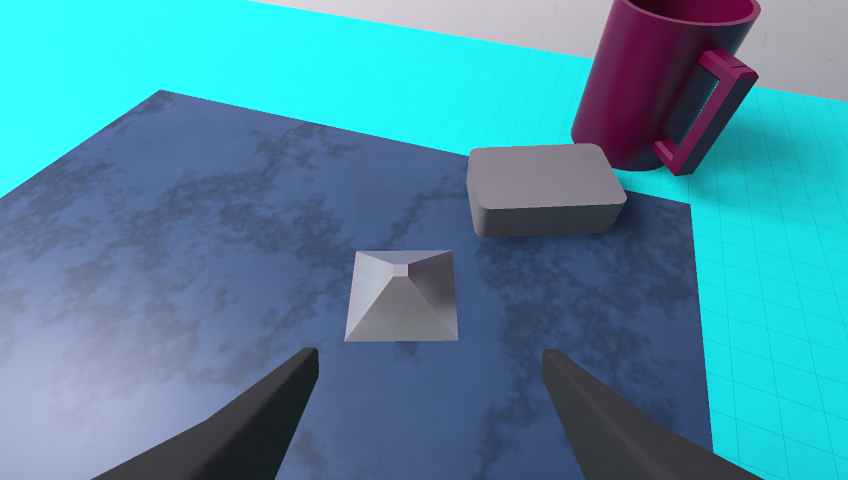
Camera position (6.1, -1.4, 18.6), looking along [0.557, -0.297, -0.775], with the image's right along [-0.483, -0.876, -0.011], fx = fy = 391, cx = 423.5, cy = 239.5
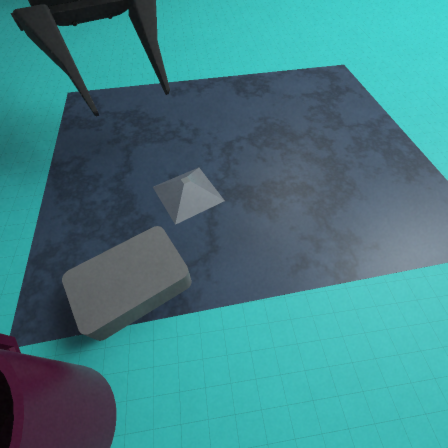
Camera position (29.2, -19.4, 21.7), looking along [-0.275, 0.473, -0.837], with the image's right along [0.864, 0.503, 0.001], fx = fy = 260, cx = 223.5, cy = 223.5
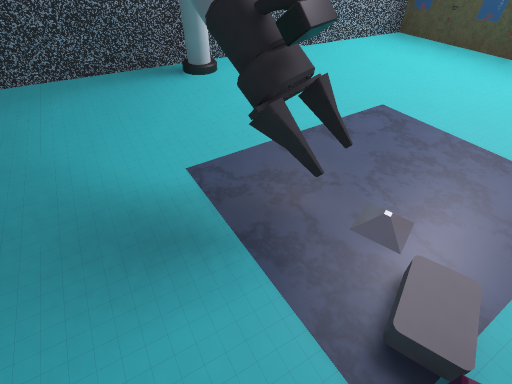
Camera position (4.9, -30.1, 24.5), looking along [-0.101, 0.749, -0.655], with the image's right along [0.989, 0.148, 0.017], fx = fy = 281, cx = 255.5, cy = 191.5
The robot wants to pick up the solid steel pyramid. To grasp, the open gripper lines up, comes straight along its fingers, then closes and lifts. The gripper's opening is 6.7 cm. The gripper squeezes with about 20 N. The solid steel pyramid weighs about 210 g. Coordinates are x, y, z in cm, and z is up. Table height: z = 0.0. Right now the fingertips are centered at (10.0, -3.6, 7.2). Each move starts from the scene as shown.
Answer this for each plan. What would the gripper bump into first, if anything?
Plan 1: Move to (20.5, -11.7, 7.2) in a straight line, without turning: Nothing
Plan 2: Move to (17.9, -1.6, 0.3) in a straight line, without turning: The solid steel pyramid
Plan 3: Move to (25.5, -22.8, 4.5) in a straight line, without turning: The mug
